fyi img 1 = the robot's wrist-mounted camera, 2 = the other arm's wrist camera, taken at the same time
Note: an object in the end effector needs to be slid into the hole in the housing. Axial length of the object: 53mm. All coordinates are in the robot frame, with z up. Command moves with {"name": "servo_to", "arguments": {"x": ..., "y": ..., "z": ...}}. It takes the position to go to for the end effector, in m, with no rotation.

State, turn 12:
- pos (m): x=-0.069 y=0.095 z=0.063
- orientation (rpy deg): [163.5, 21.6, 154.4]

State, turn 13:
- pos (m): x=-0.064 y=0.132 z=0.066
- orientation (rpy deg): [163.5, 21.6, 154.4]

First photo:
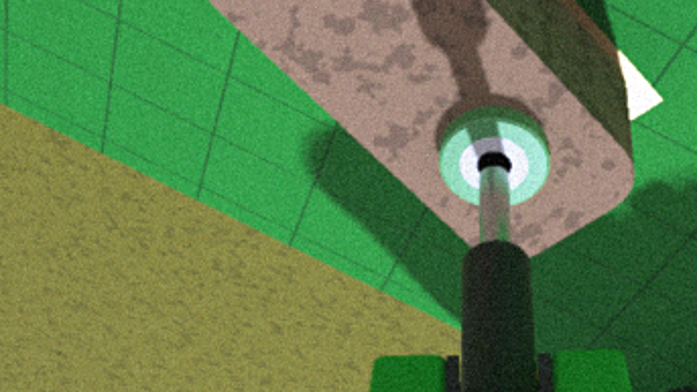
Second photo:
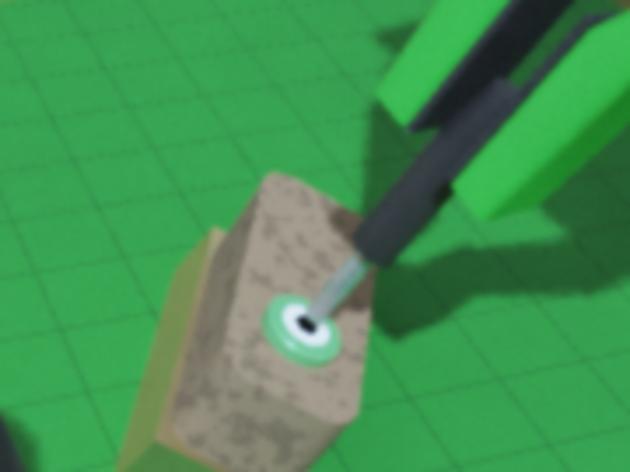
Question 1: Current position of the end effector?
x=-0.064 y=0.132 z=0.066
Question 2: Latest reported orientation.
[163.5, 21.6, 154.4]
